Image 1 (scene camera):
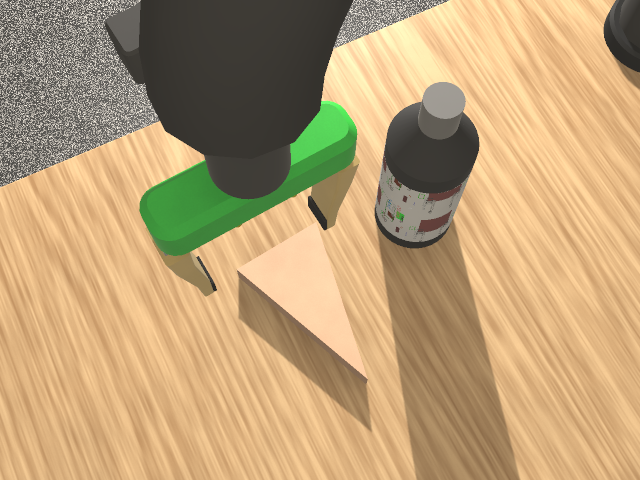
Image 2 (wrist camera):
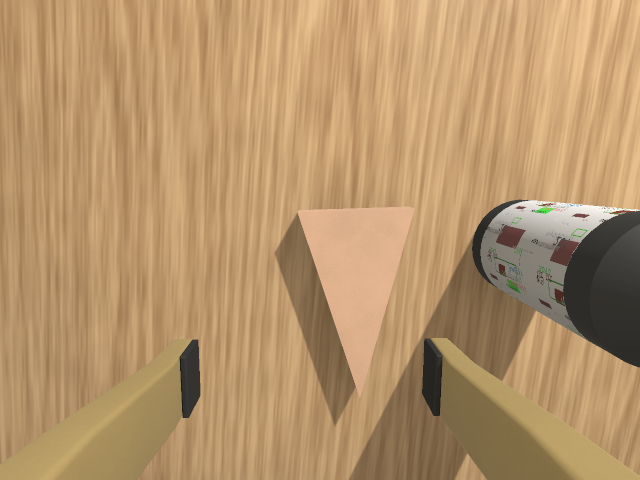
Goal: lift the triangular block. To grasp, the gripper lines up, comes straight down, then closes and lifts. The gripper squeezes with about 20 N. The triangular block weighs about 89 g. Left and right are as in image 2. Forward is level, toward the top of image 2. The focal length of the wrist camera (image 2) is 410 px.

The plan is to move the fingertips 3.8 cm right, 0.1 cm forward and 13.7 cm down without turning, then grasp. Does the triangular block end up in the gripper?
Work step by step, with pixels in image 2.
Open fingertips: (310, 274) and (424, 274)
Their height above the table: 1.4 cm
Way in: clear.
The fingers overlap it by 0.6 cm from their tips.
Width at the pads: 5.6 cm
Once gripped, the pads press on it about 15° from head-on.
Weight: about 89 g
Center of mass: (356, 272), 0.1 cm horizontally from the middle of where it's gripped
The pads can hold that.
Answer: Yes.

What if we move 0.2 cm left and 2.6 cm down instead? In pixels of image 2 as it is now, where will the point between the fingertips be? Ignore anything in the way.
(306, 338)

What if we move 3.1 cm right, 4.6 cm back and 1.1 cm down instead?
(390, 463)
